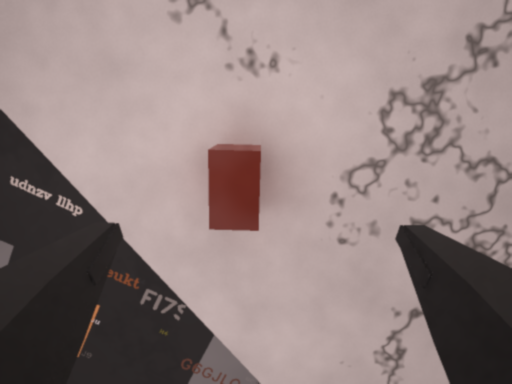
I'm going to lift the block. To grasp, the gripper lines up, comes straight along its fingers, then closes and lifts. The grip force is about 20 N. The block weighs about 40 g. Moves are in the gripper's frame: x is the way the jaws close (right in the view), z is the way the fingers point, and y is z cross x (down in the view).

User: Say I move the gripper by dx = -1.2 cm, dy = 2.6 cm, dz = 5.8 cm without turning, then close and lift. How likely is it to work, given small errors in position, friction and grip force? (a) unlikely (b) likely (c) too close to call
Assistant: b

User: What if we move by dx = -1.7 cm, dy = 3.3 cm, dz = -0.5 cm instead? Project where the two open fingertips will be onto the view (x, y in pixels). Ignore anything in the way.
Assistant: (95, 303) and (336, 306)

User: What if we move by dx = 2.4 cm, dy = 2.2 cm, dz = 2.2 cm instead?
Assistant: (208, 235) and (419, 237)

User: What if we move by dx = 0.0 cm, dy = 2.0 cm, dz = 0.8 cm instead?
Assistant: (142, 253) and (375, 255)

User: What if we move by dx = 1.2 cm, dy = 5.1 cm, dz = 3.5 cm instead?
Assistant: (193, 259) and (368, 261)
